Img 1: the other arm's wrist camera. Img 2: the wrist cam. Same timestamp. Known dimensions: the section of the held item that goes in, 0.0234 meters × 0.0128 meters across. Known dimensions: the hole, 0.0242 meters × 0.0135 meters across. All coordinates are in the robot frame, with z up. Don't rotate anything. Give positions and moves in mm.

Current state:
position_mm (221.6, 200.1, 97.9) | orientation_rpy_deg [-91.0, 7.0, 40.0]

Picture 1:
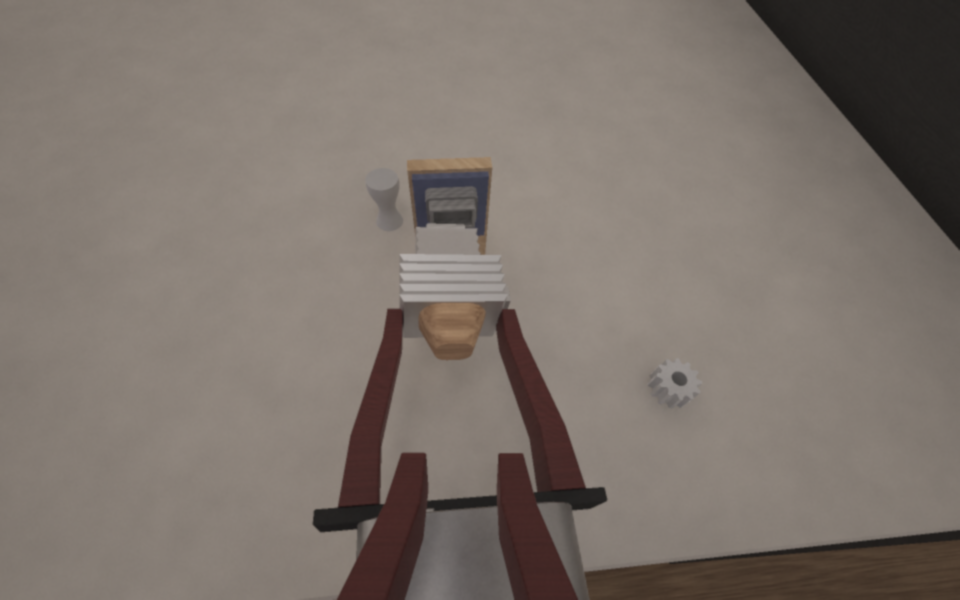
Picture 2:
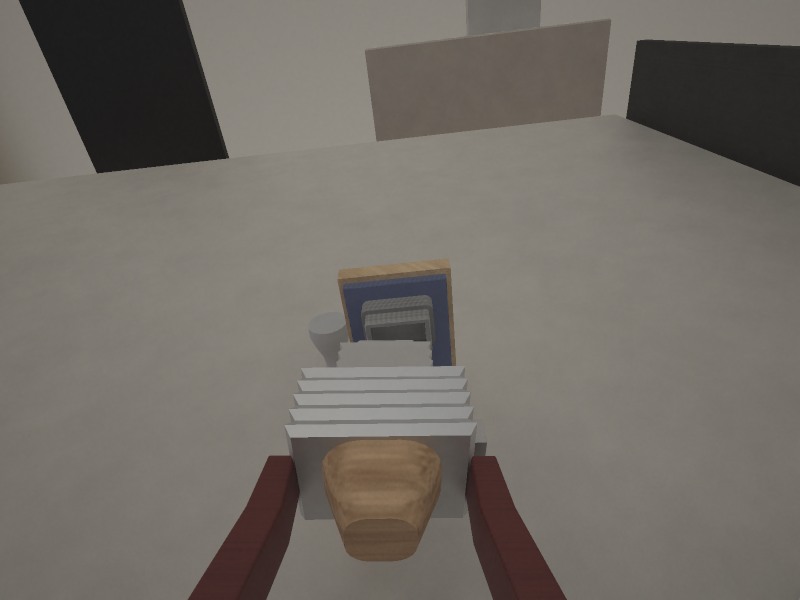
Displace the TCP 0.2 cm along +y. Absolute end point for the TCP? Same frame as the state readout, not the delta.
(221.6, 202.1, 97.9)

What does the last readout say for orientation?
[-91.0, 7.0, 40.0]
